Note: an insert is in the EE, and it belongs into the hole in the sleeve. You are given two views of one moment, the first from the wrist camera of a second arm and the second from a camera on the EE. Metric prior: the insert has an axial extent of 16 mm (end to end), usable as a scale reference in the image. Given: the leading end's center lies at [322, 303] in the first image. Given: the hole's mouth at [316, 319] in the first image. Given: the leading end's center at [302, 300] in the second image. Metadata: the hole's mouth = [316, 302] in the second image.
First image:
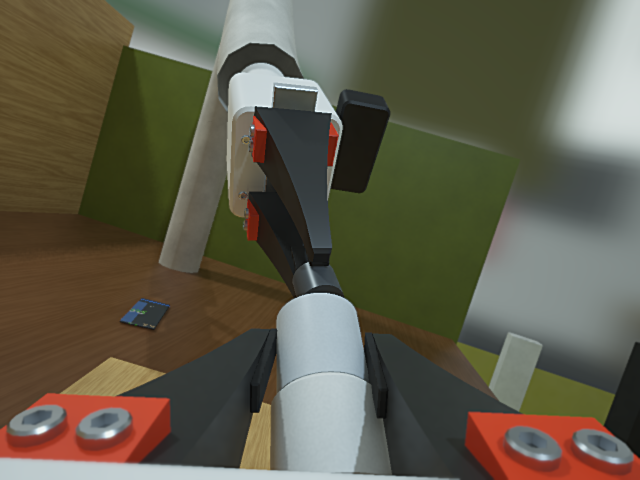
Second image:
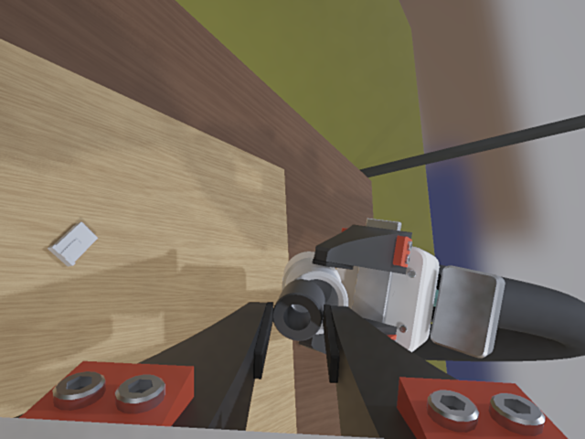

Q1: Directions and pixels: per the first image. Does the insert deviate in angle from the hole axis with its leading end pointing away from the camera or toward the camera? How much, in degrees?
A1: Toward, 7°
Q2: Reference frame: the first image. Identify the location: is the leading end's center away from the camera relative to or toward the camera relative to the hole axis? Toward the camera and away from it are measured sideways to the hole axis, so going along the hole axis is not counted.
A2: Away
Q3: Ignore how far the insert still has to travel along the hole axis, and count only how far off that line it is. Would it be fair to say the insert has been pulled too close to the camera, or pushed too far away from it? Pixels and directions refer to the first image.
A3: pushed
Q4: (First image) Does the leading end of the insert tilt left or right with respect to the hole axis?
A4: Right
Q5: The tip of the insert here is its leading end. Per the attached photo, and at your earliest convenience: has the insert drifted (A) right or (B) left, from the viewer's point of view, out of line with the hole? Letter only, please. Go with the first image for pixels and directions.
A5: A
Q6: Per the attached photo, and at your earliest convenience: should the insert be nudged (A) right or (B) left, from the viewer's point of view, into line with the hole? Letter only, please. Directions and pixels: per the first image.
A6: B
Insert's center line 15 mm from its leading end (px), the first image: [313, 278]
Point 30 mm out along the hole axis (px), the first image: [310, 258]
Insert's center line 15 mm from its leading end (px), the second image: [297, 316]
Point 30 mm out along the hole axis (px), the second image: [322, 327]
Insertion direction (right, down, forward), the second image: [-0.01, -0.04, 1.00]
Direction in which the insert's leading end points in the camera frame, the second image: [0.15, -0.14, 0.98]
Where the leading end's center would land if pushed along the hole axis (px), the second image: [301, 292]
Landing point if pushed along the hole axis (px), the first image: [325, 331]
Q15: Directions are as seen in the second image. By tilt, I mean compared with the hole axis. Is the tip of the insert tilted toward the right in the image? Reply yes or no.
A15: yes
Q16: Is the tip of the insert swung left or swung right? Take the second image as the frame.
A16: It's swung right.
